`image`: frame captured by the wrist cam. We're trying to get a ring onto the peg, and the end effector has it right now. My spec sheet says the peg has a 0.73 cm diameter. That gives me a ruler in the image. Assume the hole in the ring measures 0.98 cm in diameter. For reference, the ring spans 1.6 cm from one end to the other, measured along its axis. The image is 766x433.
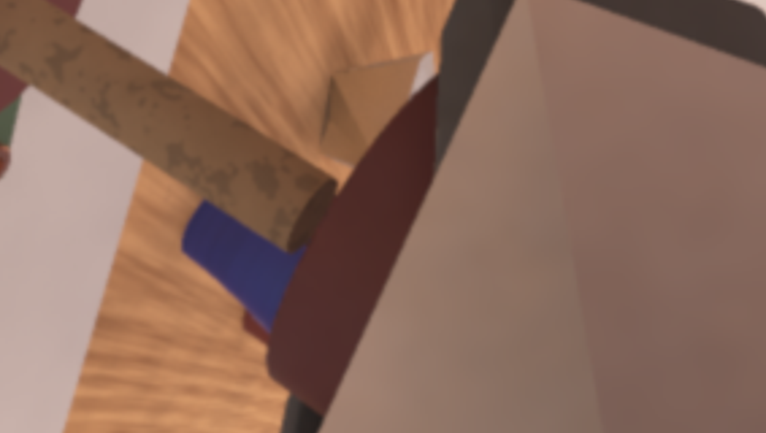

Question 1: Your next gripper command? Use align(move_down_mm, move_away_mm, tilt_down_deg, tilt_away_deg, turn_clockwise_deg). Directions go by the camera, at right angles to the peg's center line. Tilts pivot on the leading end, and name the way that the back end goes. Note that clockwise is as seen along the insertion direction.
align(2.3, -0.9, 0, 0, 0)

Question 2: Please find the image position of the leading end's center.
[374, 221]

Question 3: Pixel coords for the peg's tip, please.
[312, 216]

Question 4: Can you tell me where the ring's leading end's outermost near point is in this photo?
[336, 193]

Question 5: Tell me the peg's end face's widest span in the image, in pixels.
89

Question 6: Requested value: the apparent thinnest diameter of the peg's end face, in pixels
24

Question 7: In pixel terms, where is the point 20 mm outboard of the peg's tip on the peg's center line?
[526, 350]

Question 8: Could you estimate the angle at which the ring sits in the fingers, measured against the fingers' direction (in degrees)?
66

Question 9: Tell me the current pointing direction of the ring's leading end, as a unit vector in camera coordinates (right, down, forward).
[-0.82, -0.49, 0.28]

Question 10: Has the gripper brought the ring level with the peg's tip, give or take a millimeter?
No

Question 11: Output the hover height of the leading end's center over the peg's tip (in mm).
4.4

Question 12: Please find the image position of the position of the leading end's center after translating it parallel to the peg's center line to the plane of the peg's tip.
[330, 193]
